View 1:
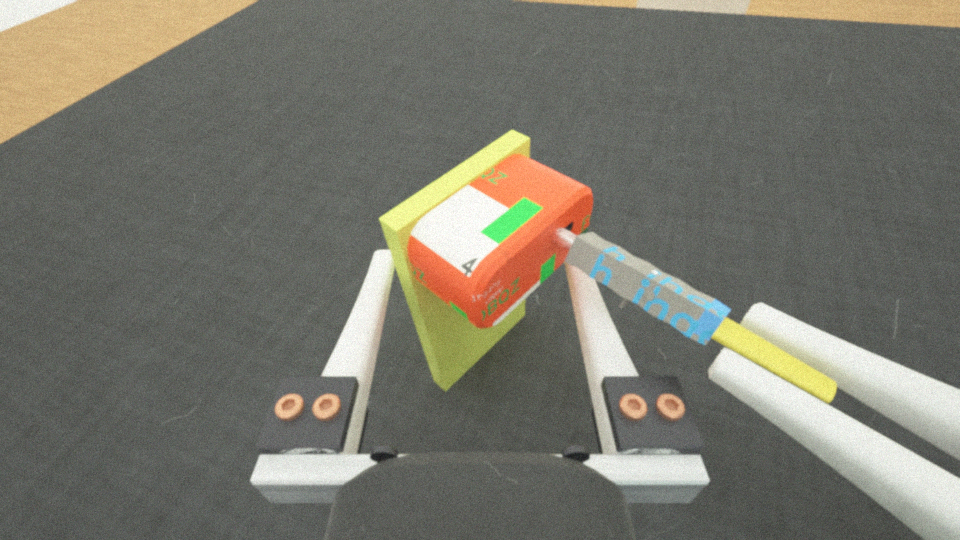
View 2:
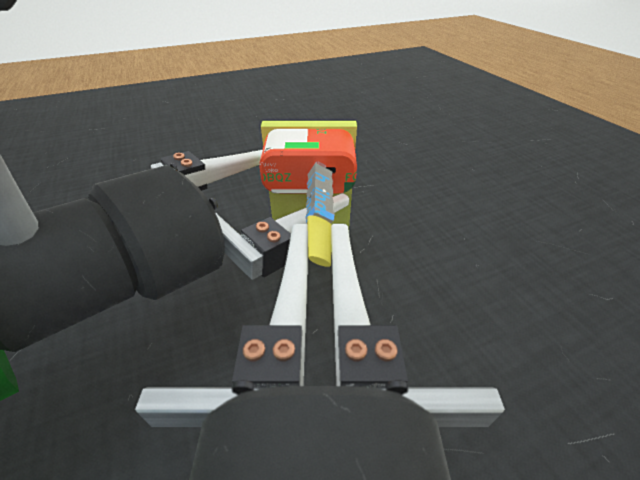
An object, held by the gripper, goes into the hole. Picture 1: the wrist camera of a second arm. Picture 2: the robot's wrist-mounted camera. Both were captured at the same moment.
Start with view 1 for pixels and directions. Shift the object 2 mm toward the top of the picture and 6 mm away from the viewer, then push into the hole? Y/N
No. Twist the object 31.0 degrees anticlockwise, as seen from its back end. Then make that move, and push it straight in.

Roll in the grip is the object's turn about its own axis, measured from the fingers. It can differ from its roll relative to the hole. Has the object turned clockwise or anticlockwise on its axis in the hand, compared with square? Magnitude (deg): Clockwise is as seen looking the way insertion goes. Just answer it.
clockwise, 31.0 degrees

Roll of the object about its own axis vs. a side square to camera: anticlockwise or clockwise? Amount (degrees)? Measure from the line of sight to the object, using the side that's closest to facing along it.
anticlockwise, 19.4 degrees
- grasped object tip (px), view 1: (556, 233)
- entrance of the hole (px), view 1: (566, 230)
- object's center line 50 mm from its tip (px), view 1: (740, 339)
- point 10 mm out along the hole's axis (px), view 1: (596, 247)
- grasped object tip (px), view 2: (319, 165)
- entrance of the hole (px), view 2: (329, 170)
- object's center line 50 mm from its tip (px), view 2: (319, 229)
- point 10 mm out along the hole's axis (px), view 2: (330, 181)
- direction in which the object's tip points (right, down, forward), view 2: [0.00, -0.68, 0.73]
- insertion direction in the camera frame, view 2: [0.00, -0.68, 0.73]
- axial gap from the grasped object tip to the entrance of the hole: 0 mm
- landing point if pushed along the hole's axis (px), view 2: (319, 165)
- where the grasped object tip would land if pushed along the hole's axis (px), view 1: (555, 233)
